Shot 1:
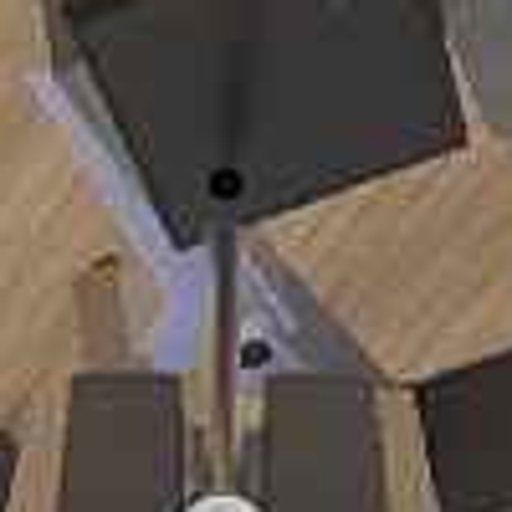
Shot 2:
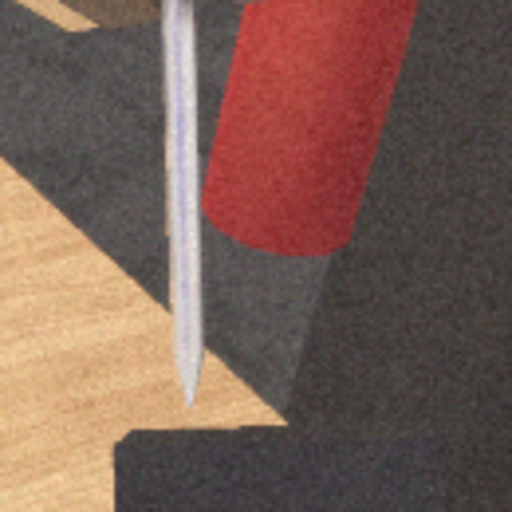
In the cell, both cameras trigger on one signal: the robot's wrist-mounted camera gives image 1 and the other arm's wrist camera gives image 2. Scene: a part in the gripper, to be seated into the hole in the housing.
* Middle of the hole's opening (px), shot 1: (225, 184)
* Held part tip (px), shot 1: (224, 209)
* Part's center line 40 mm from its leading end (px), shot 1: (222, 475)
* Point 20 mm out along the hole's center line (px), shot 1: (225, 299)
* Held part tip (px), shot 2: (189, 408)
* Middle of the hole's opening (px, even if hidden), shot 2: (198, 431)
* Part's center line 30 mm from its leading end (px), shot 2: (179, 60)
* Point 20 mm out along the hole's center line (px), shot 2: (192, 200)
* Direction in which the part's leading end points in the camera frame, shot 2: [0.03, 1.00, -0.04]
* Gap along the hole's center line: 1.9 mm
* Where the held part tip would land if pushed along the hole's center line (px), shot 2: (190, 430)
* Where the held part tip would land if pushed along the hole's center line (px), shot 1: (224, 199)
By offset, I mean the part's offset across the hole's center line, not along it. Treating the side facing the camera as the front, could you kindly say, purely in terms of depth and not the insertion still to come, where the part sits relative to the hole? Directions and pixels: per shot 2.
In front of it
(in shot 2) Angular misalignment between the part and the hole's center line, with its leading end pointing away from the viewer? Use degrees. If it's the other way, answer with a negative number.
0.0
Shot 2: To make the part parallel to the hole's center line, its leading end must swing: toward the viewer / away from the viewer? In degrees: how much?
0.0°
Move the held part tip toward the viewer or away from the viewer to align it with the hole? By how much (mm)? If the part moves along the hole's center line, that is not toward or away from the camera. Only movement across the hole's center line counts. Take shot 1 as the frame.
Toward, 1.4 mm
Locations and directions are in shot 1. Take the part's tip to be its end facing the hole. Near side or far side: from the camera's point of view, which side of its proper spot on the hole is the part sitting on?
Far side
